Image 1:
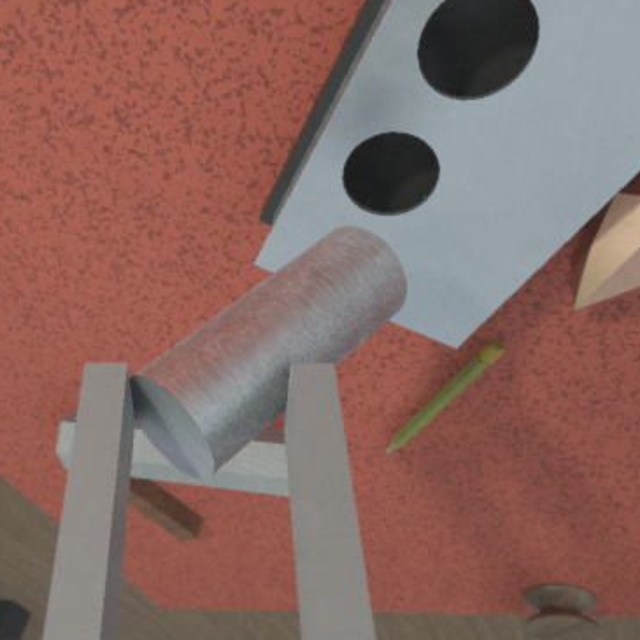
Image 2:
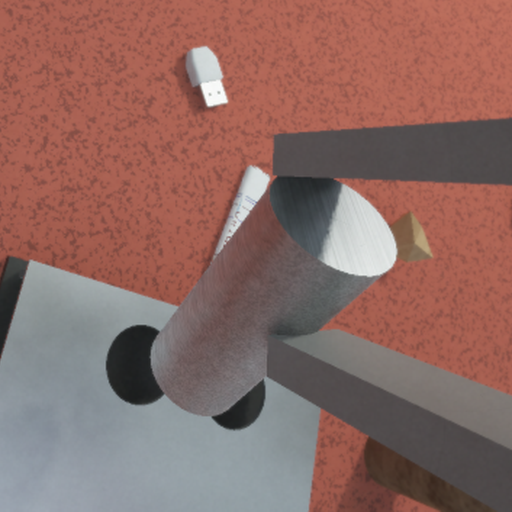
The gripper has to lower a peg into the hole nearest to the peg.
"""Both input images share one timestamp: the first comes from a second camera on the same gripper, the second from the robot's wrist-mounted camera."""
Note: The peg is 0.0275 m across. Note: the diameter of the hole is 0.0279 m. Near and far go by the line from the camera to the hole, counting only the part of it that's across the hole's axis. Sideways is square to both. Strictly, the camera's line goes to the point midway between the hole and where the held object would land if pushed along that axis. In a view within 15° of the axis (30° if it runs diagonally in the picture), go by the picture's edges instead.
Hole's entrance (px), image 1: (390, 176)
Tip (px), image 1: (360, 274)
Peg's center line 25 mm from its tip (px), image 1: (300, 323)
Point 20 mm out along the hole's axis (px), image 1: (386, 216)
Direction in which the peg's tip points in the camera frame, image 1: [0.70, -0.56, 0.44]
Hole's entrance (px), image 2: (141, 364)
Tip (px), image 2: (195, 367)
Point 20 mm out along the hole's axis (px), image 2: (167, 372)
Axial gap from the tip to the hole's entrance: 42.5 mm
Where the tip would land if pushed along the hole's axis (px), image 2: (133, 351)
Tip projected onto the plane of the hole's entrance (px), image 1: (372, 182)
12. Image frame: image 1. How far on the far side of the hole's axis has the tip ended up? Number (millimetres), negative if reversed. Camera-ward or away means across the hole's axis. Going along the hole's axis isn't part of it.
2.2
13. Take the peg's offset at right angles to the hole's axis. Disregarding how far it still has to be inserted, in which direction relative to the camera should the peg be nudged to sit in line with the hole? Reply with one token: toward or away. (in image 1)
toward
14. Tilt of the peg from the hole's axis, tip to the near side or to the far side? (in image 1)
Far side
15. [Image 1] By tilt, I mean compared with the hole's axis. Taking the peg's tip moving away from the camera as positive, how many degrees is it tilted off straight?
4.3°
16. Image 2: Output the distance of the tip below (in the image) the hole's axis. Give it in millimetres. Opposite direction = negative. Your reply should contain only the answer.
-3.6
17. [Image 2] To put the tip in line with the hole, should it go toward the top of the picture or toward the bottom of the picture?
Down
